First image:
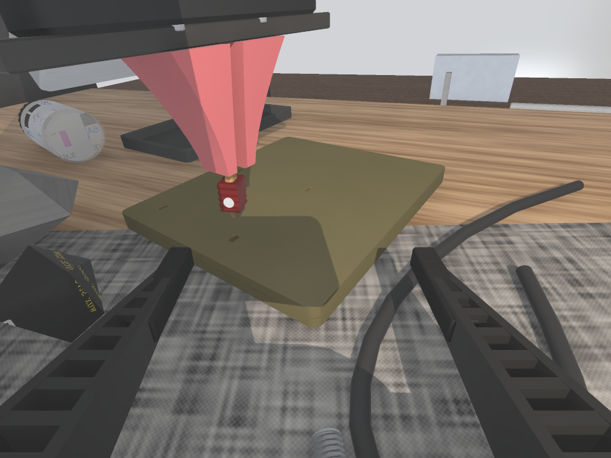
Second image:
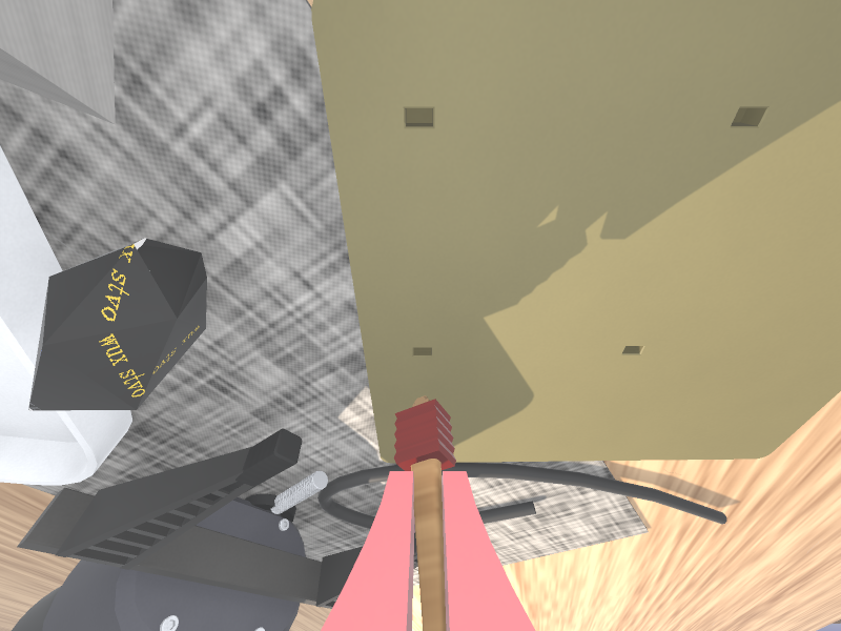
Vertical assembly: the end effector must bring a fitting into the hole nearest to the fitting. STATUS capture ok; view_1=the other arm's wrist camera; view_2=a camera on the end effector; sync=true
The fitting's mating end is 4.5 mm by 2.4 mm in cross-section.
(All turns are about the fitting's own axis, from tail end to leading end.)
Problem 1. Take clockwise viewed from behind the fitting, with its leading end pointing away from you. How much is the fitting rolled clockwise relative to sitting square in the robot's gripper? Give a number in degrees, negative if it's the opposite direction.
-27.4
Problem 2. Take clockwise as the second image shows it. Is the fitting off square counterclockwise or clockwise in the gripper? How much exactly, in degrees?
Counterclockwise, 27.4 deg
